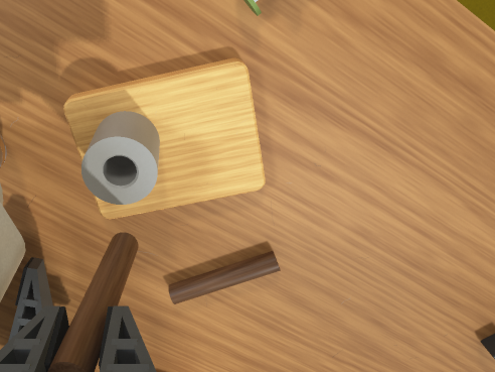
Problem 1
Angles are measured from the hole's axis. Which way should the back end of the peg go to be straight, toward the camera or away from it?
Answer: Away from the camera, by 3°.
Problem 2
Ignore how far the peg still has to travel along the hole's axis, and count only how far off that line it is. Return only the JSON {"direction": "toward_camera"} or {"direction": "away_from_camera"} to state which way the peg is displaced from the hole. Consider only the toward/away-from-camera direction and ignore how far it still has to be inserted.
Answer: {"direction": "away_from_camera"}
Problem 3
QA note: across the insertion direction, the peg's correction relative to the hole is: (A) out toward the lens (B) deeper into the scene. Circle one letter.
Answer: A
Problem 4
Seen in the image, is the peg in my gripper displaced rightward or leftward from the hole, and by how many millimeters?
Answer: Rightward, 6 mm
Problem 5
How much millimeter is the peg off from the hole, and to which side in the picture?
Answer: 6 mm to the right
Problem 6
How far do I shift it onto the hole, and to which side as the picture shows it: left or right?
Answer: 6 mm to the left
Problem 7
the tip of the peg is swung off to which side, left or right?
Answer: right
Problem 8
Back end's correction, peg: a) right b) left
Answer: a
